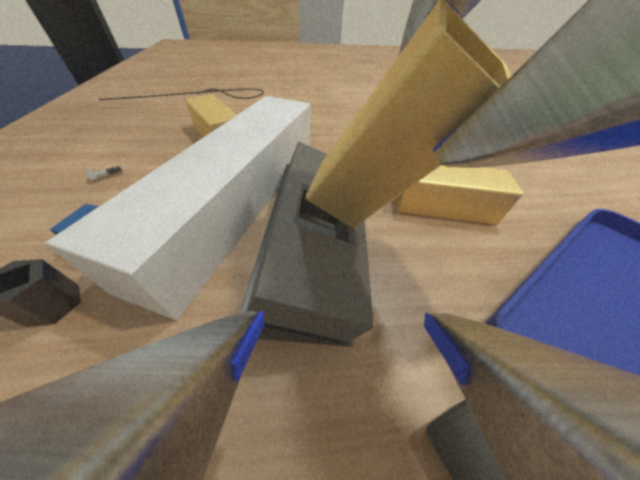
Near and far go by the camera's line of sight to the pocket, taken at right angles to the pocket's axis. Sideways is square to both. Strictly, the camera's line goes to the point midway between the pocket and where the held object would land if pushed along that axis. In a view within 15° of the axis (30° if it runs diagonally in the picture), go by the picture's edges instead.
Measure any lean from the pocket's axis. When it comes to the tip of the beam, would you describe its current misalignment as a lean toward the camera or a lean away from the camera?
Away
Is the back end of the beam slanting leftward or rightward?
It slants rightward.
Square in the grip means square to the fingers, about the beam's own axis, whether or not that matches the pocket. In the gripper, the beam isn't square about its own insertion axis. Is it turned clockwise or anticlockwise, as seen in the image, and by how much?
clockwise, 29°
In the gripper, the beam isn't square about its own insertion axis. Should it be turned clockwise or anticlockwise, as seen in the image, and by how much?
anticlockwise, 29°
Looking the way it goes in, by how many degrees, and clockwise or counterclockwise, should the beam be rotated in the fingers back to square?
It should be rotated 29° counterclockwise back to square.
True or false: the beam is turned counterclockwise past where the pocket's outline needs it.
False
